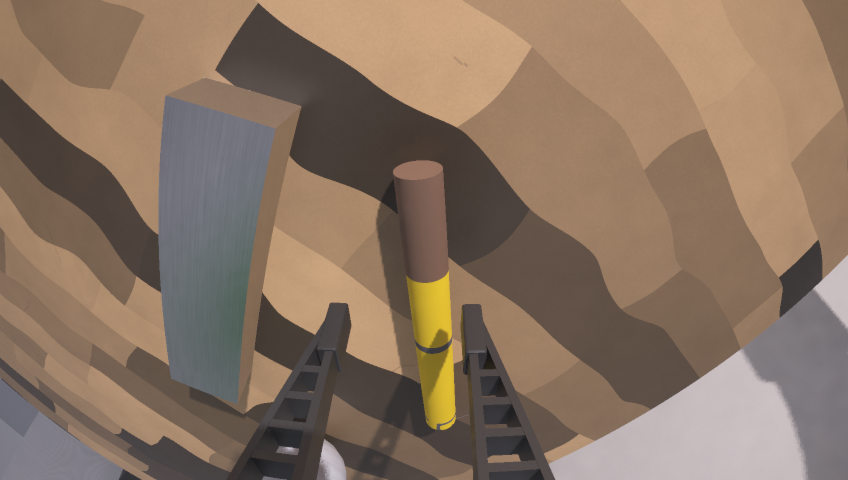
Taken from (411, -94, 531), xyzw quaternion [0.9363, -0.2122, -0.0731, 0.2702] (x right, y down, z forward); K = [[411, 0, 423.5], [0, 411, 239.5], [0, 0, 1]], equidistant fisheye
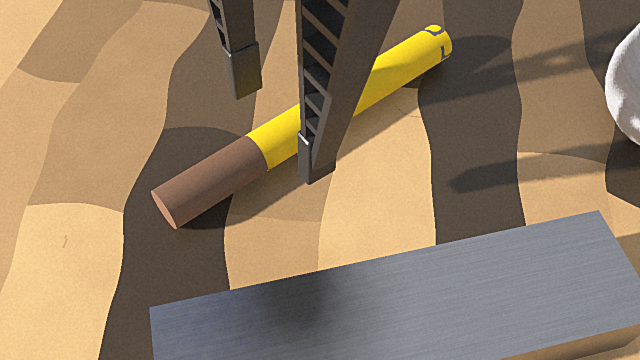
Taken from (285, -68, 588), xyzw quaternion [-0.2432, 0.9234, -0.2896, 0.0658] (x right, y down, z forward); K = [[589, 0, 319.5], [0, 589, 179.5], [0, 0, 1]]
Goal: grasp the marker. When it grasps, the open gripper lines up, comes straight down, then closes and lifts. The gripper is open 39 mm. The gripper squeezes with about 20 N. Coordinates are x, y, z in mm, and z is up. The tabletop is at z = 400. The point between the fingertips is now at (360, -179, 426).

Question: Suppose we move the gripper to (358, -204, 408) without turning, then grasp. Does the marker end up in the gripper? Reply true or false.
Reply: true
